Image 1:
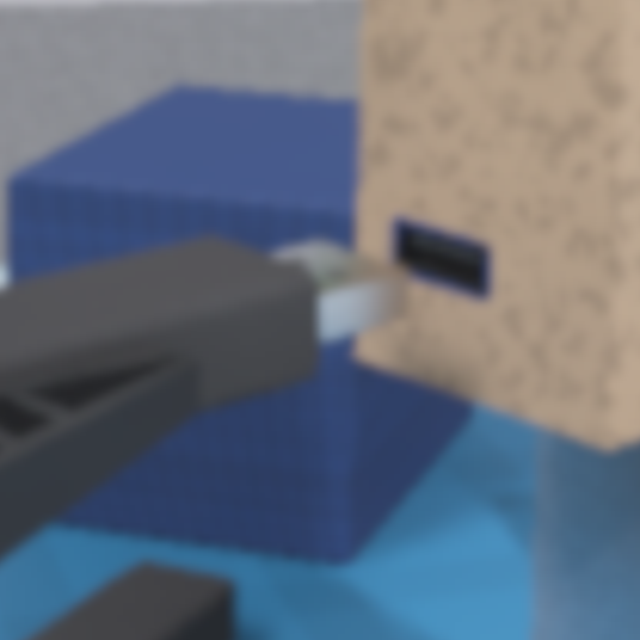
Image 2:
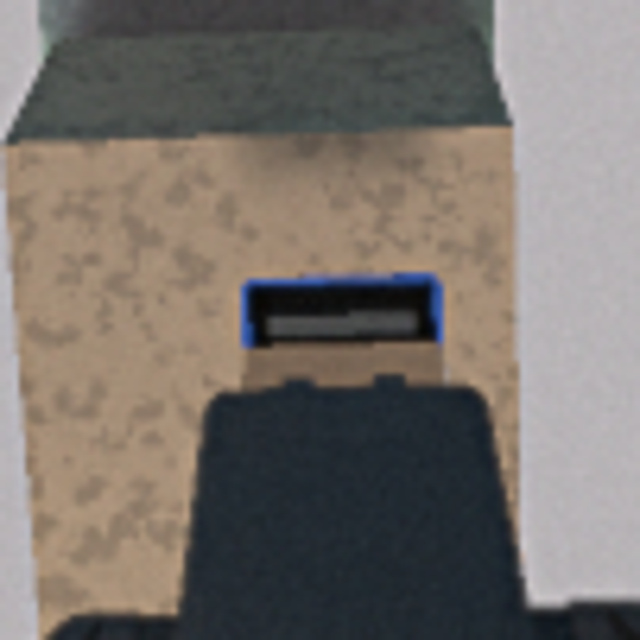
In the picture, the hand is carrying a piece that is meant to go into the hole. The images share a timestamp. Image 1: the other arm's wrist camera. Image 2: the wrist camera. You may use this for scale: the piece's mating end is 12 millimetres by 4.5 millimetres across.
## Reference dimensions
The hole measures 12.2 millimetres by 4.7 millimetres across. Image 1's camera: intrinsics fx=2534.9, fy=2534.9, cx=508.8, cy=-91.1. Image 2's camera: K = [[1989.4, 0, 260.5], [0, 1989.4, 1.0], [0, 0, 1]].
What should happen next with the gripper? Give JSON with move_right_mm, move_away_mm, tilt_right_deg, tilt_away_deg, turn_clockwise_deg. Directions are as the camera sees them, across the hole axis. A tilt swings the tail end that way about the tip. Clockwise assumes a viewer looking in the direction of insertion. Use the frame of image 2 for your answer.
{"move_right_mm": 0.0, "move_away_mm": 0.0, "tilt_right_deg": 0, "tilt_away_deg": 0, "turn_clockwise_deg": 0}
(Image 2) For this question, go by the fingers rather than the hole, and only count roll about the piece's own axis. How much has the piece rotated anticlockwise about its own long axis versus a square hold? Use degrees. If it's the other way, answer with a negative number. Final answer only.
0
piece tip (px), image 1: (364, 278)
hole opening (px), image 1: (440, 258)
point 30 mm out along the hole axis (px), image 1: (188, 325)
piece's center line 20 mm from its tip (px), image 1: (191, 325)
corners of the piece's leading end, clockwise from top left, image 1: (320, 240), (410, 269), (409, 318), (319, 287)
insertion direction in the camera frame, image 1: [0.69, -0.09, 0.71]
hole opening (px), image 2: (341, 316)
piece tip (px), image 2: (344, 377)
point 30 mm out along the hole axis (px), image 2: (350, 541)
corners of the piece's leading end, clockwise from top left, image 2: (243, 346), (442, 339), (443, 408), (247, 414)
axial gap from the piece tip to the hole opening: 9.7 mm
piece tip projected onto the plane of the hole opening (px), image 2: (341, 316)
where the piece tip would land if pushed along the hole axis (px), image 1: (440, 258)
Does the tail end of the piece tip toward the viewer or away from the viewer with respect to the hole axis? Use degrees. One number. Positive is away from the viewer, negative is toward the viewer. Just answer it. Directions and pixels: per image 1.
0
